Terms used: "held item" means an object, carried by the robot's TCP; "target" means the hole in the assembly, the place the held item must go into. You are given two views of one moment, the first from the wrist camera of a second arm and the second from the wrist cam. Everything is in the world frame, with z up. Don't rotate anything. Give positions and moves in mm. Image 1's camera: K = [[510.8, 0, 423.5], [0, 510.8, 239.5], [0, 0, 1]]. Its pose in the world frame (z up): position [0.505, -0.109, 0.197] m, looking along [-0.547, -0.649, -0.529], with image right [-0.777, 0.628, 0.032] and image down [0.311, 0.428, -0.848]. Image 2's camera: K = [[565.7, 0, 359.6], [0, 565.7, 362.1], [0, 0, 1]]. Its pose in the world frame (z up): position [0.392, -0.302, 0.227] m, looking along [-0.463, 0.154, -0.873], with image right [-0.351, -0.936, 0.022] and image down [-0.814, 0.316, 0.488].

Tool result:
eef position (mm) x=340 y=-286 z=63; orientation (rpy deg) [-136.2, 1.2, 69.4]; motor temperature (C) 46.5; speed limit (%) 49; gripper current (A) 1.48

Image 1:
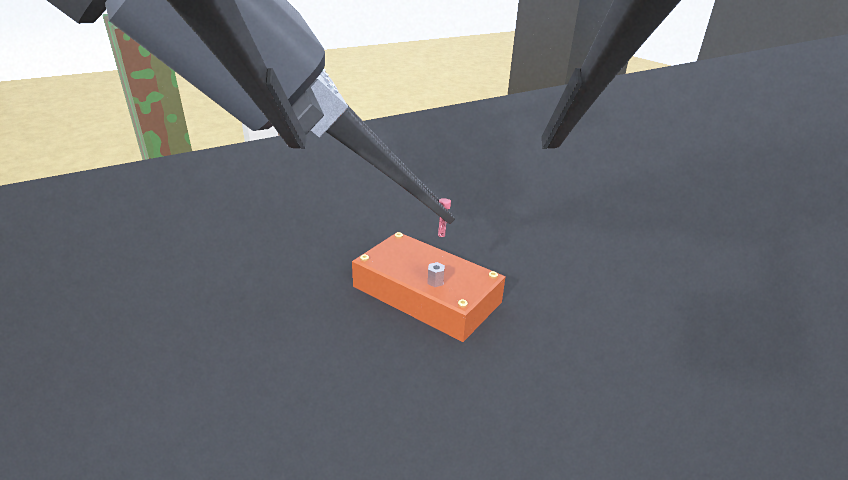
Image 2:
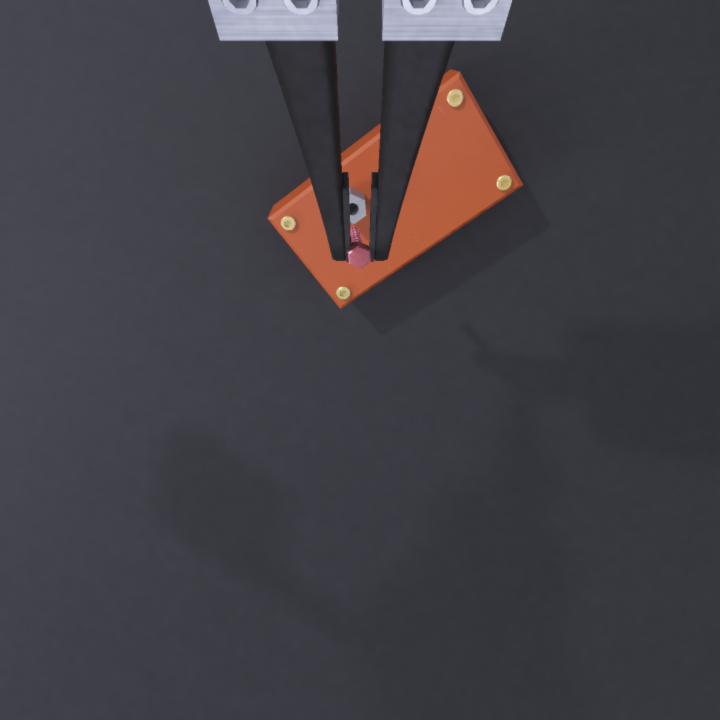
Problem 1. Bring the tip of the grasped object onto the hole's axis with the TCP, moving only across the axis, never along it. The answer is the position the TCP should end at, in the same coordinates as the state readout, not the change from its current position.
x=342 y=-287 z=63
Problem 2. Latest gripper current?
1.48 A
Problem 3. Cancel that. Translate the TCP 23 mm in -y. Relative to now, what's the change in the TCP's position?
x=0 y=-23 z=0
